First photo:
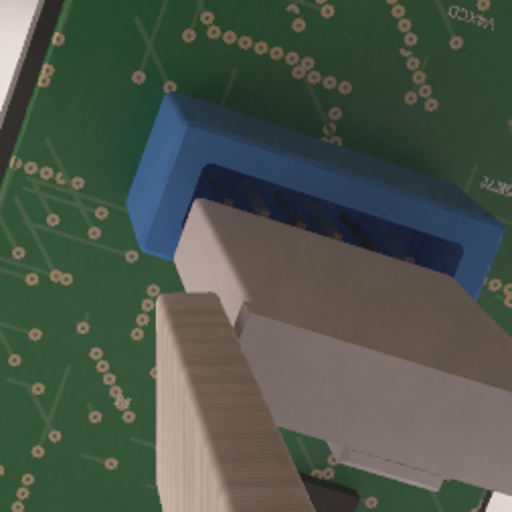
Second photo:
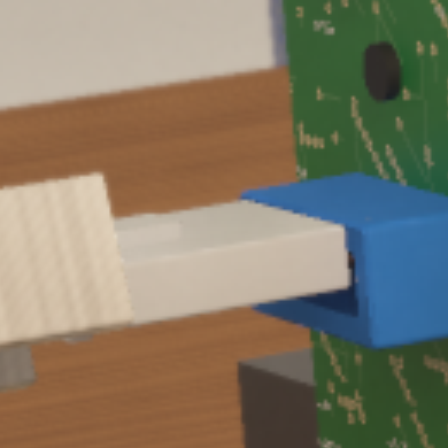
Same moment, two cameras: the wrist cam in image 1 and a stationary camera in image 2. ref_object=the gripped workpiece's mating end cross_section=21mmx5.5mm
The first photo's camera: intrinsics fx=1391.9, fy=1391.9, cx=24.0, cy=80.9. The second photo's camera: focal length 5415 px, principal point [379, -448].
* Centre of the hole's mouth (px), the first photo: [323, 238]
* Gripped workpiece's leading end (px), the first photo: [312, 268]
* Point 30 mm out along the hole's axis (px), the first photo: [447, 402]
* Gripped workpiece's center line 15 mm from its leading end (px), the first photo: [363, 341]
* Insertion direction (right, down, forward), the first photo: [-0.02, -0.19, 0.98]
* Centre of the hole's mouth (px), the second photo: [304, 269]
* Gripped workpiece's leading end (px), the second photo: [298, 242]
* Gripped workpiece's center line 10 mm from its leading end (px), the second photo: [194, 260]
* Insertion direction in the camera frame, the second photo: [0.90, -0.10, 0.43]
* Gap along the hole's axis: 0.0004 m
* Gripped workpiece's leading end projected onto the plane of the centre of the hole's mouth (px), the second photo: [302, 242]
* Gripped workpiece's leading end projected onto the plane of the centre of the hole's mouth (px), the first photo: [311, 267]
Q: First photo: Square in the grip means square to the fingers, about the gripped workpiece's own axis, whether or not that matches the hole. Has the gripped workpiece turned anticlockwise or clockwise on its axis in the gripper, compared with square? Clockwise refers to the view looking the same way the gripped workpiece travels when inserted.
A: Clockwise
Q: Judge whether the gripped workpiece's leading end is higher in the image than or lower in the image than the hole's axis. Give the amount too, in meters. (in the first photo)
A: Lower, 0.0023 m
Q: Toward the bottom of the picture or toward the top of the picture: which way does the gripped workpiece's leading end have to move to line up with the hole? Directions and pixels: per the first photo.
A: Up
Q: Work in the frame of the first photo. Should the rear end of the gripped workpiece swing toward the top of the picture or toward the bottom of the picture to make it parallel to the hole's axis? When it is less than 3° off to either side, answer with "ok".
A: ok
